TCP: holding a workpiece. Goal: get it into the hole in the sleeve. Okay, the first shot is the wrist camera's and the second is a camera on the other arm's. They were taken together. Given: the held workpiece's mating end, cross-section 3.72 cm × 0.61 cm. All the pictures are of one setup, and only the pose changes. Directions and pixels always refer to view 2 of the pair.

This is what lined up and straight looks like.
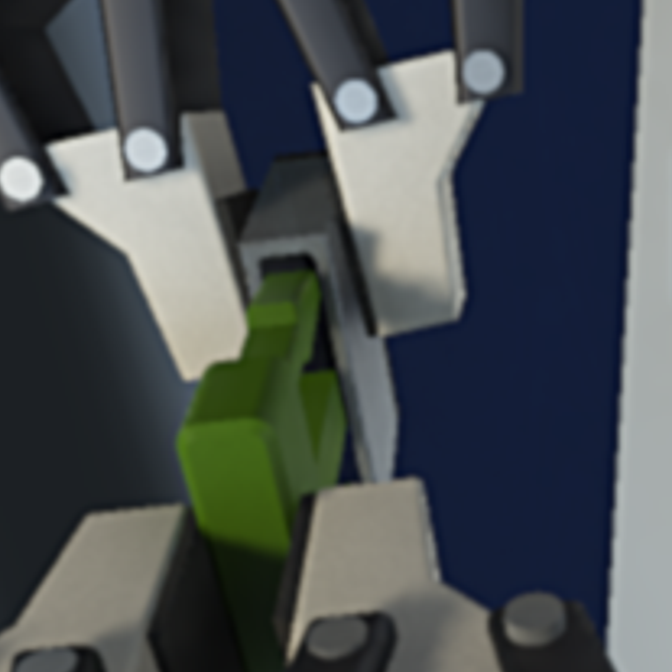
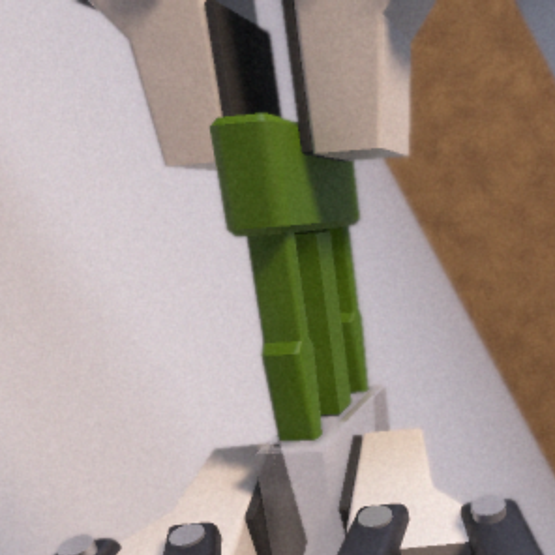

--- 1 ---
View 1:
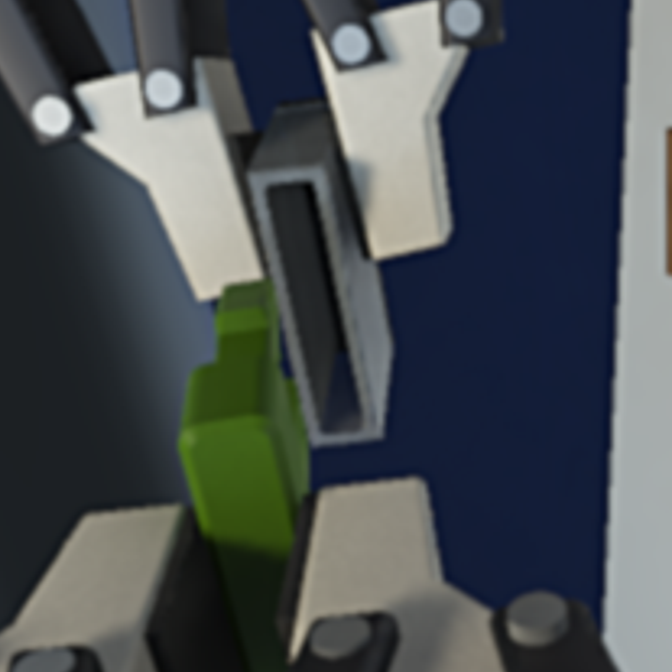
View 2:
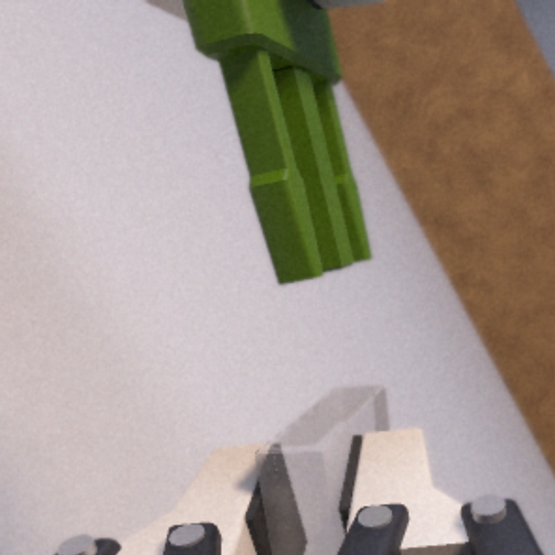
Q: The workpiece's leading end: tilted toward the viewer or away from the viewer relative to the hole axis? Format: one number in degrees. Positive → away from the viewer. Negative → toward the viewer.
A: -2

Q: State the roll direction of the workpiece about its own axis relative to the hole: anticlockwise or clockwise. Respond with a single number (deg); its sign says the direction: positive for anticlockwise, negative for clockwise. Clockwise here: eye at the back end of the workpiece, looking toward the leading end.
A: 0
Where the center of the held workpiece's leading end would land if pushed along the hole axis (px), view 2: [349, 409]

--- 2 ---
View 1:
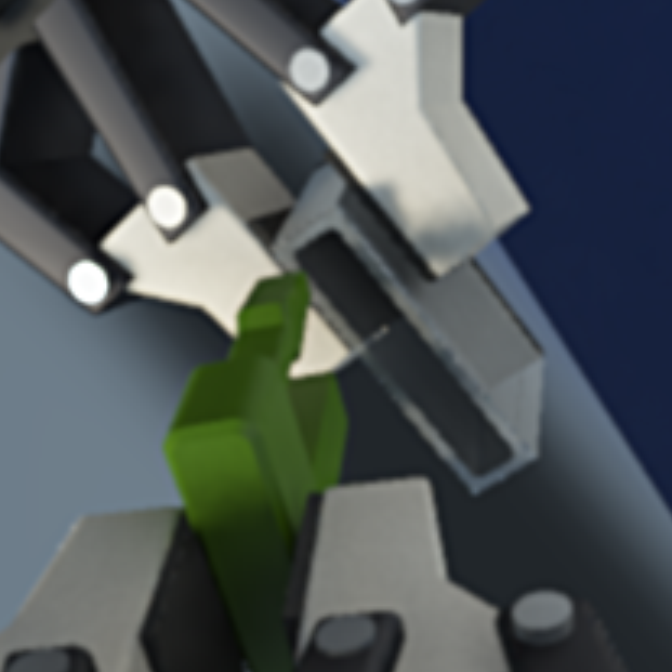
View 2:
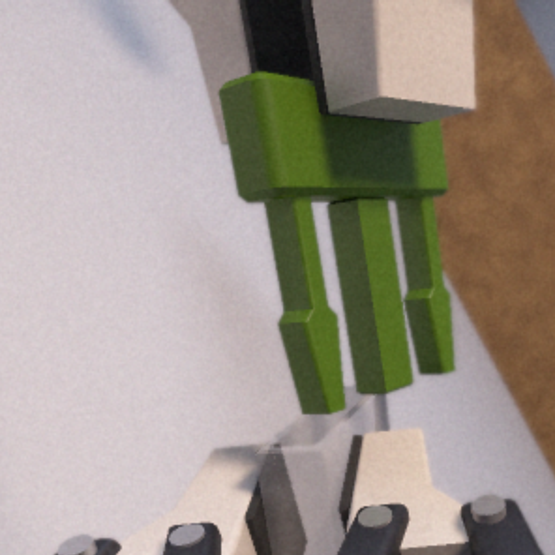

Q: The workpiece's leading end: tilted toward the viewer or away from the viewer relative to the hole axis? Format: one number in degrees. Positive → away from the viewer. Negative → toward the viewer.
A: -4

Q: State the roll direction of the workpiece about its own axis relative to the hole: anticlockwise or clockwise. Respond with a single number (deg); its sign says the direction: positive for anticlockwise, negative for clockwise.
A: -25
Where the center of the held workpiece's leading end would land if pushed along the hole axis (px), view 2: [388, 415]

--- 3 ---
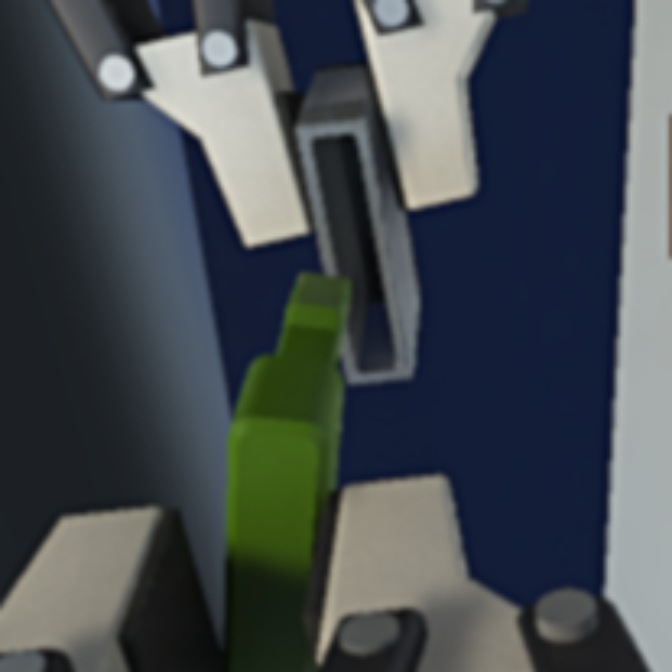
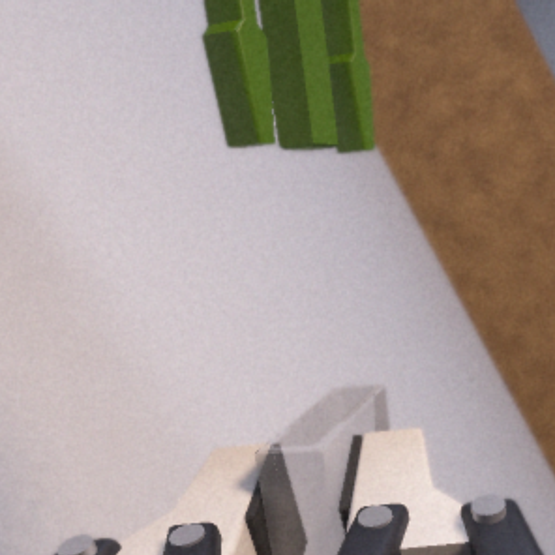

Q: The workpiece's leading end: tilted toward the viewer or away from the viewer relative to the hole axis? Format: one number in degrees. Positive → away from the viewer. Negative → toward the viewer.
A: 1

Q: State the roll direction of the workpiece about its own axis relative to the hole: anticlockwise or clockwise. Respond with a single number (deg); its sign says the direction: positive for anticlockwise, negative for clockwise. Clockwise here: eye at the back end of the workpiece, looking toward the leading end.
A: -14
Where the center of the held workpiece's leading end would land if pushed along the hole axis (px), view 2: [343, 409]

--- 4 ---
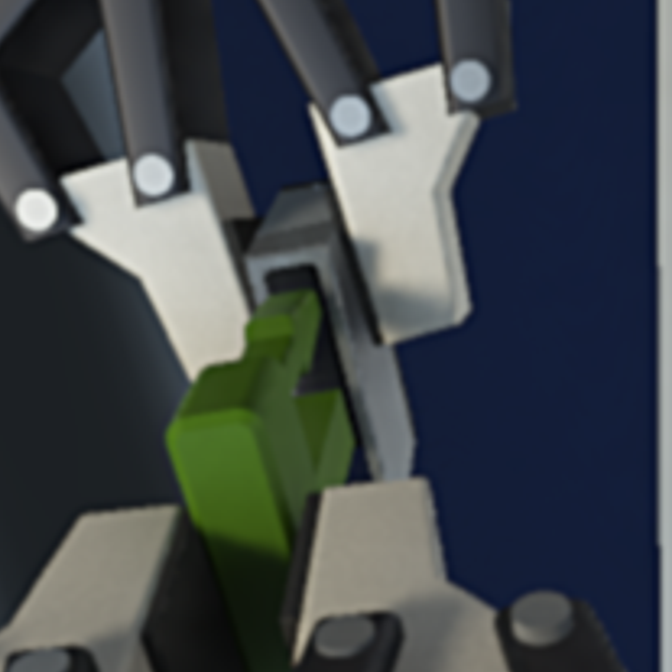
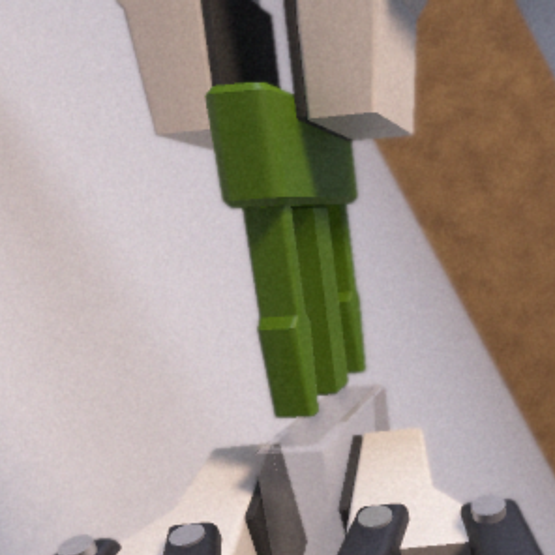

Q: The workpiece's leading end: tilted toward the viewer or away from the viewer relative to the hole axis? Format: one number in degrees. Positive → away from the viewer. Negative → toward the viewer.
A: 0

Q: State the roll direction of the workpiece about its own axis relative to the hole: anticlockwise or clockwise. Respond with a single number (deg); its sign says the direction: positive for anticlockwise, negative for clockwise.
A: 0
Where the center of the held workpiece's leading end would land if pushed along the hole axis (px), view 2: [328, 412]

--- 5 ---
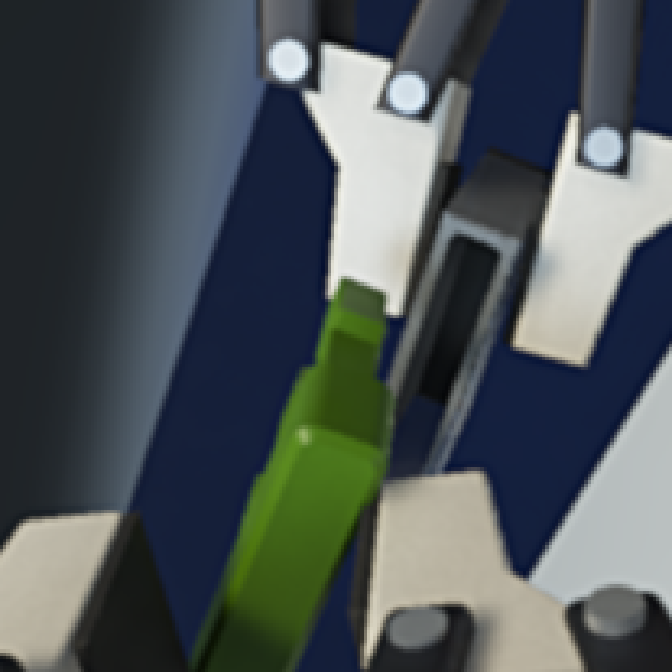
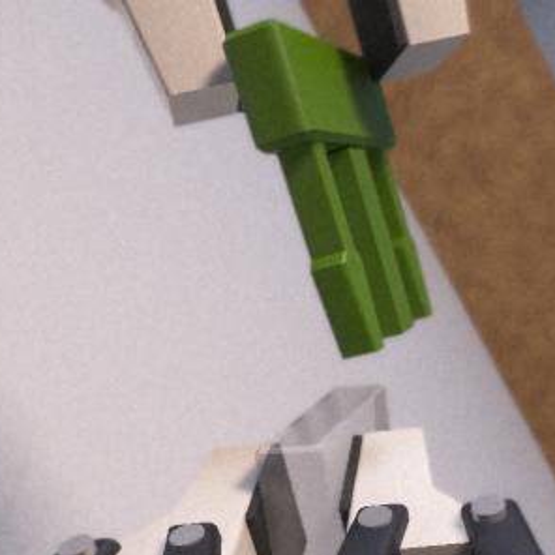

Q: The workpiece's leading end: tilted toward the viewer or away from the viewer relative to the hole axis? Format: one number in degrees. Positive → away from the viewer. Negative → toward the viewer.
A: -3

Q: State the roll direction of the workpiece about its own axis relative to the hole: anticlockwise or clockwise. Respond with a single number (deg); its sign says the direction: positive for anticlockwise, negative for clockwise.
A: -5
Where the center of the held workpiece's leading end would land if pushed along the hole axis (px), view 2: [400, 404]
